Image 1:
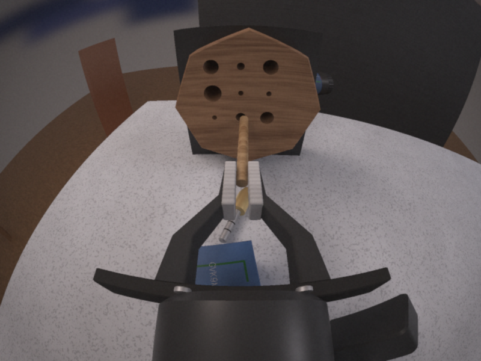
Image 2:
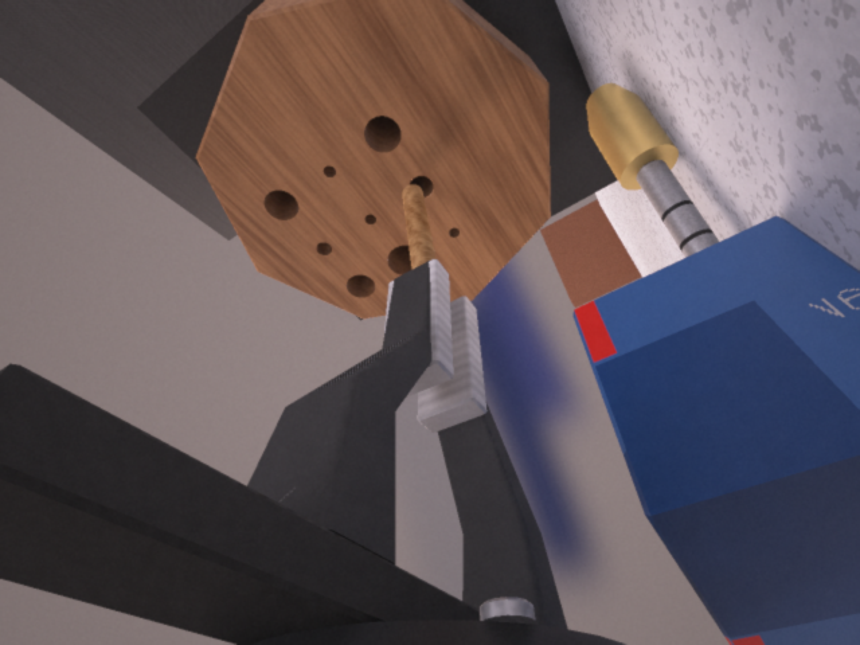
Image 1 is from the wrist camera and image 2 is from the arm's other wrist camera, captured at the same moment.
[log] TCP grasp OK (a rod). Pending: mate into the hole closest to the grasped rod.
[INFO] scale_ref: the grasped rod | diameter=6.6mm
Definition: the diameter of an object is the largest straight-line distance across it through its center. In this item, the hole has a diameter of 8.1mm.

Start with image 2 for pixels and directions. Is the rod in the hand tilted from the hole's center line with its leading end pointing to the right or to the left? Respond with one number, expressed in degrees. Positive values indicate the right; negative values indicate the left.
-3
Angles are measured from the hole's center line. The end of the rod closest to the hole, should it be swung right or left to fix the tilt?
It should be swung right.
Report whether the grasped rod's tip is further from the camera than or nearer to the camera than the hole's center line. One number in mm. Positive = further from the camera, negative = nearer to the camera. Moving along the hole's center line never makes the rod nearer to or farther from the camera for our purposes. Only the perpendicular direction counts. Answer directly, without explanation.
-1.3
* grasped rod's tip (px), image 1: [244, 119]
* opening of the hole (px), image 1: [240, 117]
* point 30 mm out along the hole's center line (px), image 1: [240, 138]
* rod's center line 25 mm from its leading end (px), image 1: [243, 138]
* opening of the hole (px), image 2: [421, 187]
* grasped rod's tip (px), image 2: [412, 194]
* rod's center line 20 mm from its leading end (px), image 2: [417, 226]
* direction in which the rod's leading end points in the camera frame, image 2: [-0.10, -0.66, 0.74]
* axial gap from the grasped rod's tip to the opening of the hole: 6.6 mm
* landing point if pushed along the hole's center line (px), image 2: [412, 184]
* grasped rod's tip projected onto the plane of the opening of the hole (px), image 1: [244, 115]
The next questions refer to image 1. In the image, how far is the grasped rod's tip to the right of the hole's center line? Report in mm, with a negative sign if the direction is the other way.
2.6
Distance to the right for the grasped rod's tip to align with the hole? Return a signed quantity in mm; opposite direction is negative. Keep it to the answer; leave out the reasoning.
-2.6
